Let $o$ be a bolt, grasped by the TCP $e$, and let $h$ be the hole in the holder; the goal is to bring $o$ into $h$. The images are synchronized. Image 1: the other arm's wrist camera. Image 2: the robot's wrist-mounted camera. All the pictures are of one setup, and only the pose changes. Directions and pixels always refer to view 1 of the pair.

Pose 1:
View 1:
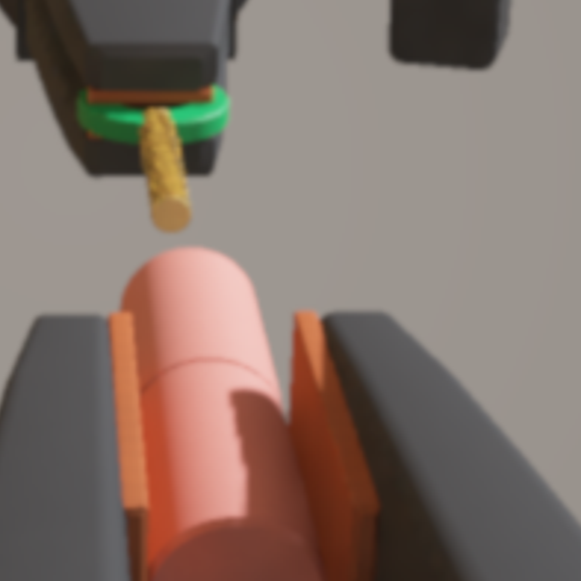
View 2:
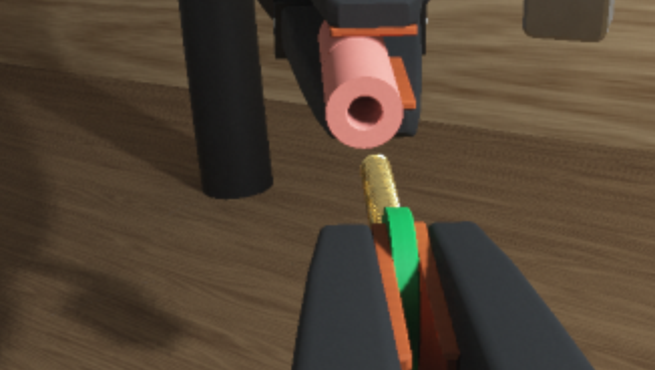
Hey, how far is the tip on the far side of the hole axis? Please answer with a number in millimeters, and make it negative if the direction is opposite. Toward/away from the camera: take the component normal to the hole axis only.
0.0
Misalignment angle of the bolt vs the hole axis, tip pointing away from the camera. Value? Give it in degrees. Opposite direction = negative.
0
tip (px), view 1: (171, 215)
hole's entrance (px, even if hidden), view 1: (187, 310)

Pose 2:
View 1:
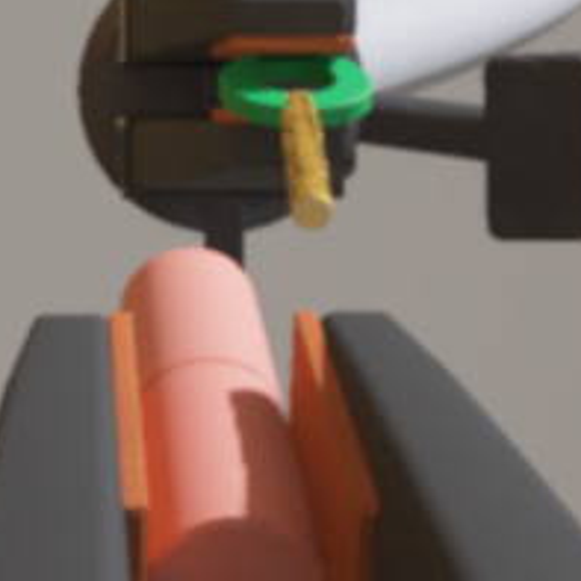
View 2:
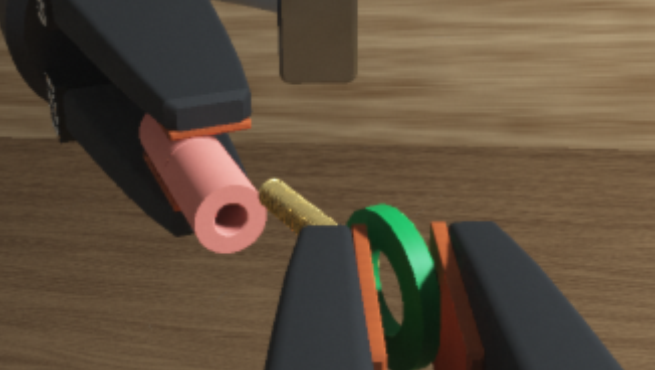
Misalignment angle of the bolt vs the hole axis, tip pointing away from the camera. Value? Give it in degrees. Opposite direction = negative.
3
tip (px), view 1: (312, 213)
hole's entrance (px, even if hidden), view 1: (187, 310)

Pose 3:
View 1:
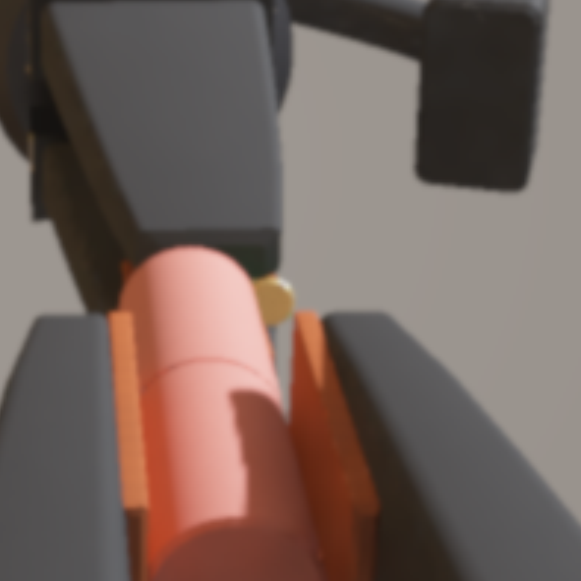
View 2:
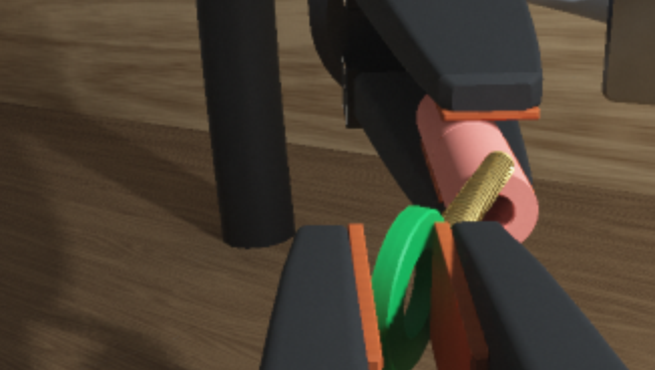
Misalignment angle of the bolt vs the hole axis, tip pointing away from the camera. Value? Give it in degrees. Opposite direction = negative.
-26
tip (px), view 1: (272, 302)
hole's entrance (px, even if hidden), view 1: (187, 310)

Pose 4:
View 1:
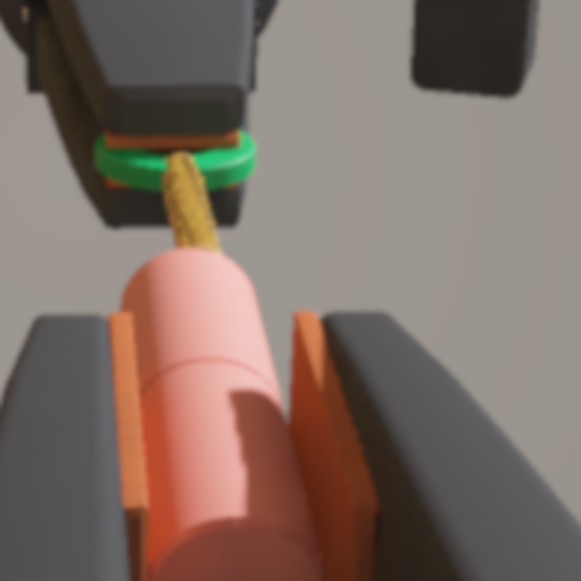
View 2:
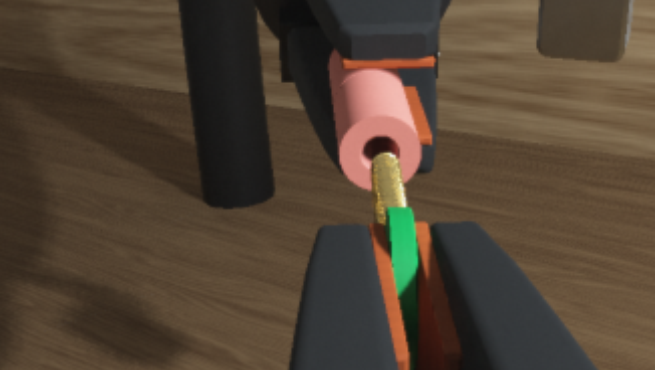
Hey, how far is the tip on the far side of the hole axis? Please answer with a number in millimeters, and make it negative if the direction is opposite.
0.6
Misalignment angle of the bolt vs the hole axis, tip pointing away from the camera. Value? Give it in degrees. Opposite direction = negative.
-2
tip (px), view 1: (201, 266)
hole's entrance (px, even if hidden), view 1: (187, 310)

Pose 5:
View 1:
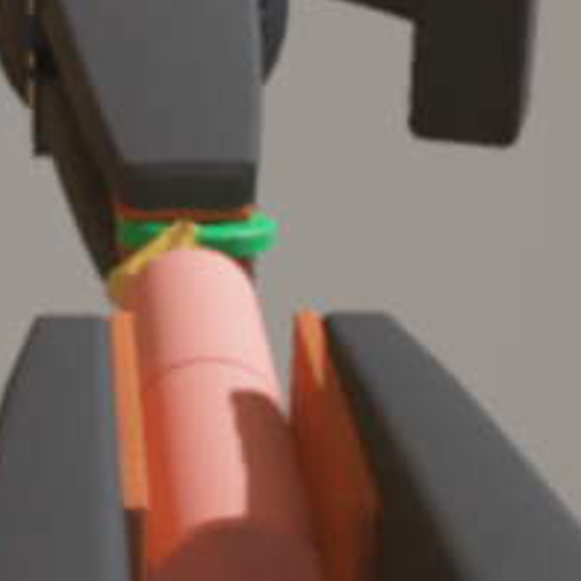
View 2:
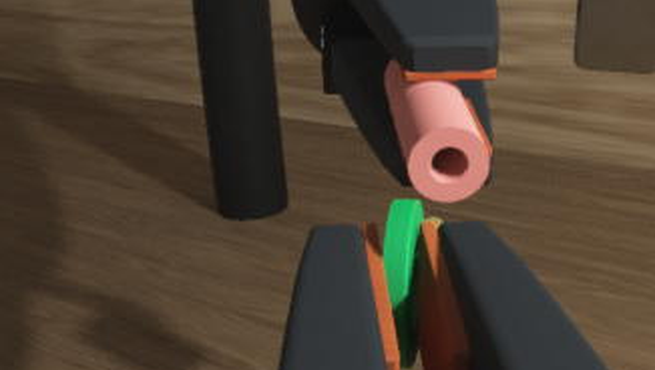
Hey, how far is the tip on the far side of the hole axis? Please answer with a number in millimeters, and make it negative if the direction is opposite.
3.6
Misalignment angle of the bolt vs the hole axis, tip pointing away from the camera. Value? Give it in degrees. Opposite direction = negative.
-15
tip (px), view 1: (124, 290)
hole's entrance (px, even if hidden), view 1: (187, 310)
